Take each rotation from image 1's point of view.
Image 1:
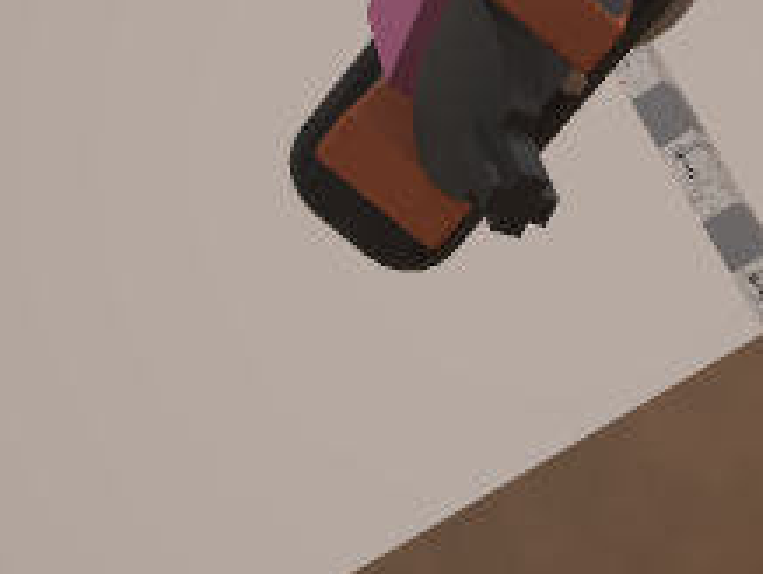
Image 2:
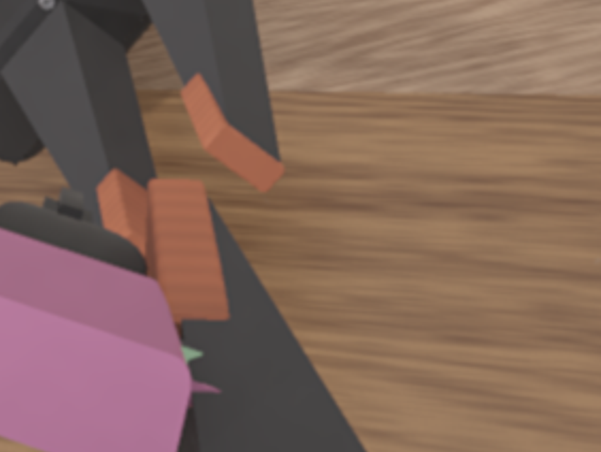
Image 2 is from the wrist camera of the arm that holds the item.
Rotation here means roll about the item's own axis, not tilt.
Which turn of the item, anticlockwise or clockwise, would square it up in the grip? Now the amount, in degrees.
15.1° clockwise
